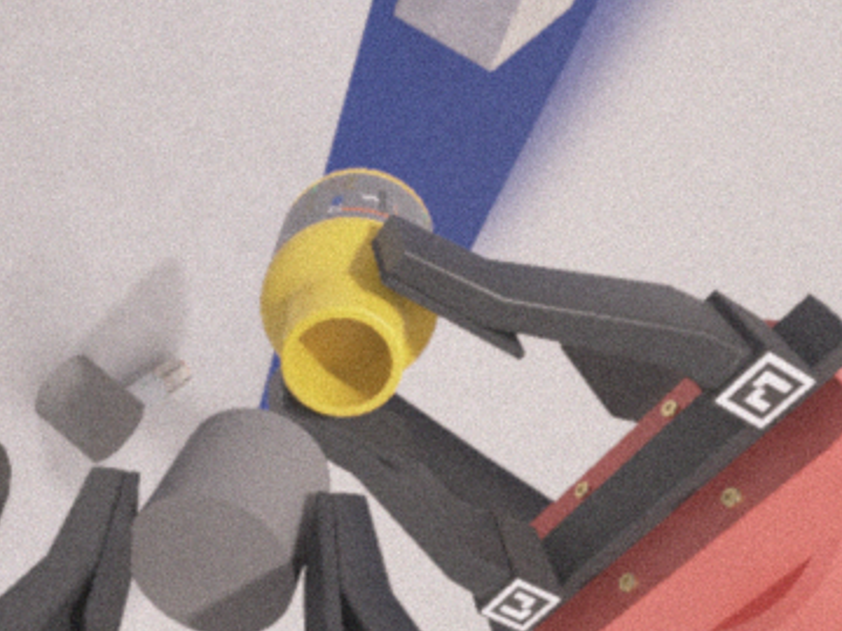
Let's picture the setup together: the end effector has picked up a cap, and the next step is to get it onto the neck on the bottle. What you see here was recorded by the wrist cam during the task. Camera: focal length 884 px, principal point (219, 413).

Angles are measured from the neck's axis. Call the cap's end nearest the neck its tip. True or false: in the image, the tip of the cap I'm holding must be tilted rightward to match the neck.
False
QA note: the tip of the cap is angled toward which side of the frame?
Right
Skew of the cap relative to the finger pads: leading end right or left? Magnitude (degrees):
14 degrees right
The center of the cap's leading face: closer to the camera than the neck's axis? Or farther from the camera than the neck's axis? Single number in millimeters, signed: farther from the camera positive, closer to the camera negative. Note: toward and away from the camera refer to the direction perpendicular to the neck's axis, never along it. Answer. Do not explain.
13.4
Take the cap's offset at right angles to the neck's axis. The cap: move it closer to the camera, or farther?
Closer
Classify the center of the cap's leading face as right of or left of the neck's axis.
left
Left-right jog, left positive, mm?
-13.3 mm
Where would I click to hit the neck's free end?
(341, 363)
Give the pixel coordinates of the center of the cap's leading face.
(256, 473)
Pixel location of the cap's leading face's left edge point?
(185, 454)
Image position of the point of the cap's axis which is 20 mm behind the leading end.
(227, 531)
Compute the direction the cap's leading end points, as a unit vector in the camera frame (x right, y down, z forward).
[0.30, -0.47, 0.83]
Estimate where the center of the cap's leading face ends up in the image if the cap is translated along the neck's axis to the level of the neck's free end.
(273, 404)
